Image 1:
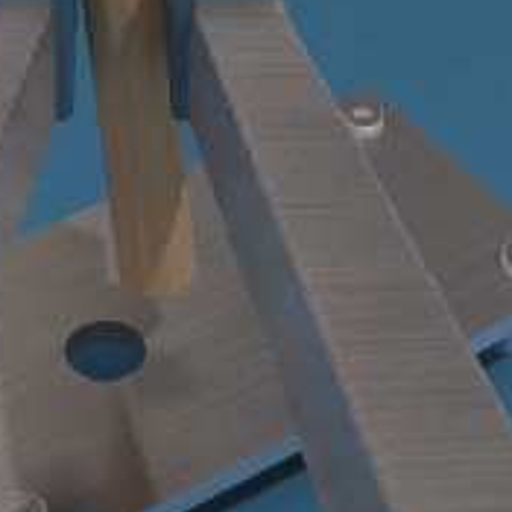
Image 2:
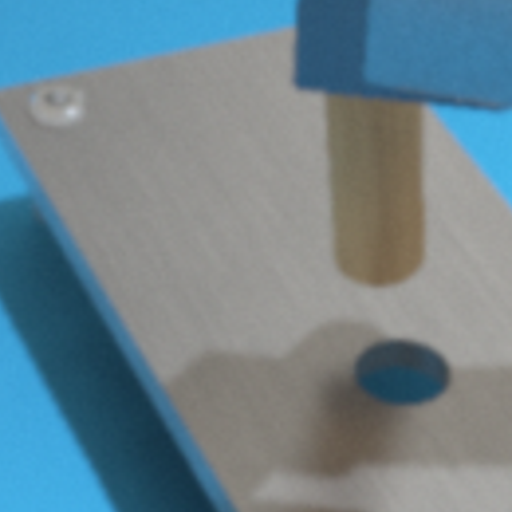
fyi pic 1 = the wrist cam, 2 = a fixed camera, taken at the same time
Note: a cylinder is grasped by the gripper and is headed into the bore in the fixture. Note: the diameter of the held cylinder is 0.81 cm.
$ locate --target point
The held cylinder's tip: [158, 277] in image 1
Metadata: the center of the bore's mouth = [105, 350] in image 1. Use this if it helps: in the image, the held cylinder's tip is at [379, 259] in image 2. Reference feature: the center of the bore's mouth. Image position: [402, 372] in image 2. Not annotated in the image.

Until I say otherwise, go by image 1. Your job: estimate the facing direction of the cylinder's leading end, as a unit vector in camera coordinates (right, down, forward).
[0.10, 0.89, 0.44]
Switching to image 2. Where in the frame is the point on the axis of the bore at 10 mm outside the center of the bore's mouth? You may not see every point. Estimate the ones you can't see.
[412, 286]
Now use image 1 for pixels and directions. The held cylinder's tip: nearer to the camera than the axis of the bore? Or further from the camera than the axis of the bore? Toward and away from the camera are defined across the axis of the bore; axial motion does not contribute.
Further
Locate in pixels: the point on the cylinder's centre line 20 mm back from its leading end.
[139, 122]
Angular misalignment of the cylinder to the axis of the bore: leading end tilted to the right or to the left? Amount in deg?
6 deg right
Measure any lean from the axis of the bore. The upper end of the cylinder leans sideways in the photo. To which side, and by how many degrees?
Left, 6°
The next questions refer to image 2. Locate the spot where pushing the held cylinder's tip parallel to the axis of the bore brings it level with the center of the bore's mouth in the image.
[372, 326]
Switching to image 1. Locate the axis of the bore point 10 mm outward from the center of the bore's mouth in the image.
[104, 285]
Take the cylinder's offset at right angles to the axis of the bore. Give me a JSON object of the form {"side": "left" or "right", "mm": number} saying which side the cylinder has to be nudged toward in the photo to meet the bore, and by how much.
{"side": "left", "mm": 6}
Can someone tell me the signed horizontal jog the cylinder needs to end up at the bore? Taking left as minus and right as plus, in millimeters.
-6 mm
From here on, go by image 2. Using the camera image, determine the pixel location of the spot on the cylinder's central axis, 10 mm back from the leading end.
[376, 177]
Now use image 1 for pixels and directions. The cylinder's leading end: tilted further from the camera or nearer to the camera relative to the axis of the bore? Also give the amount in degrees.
5 deg nearer
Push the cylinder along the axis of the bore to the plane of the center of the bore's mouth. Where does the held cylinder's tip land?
[157, 328]
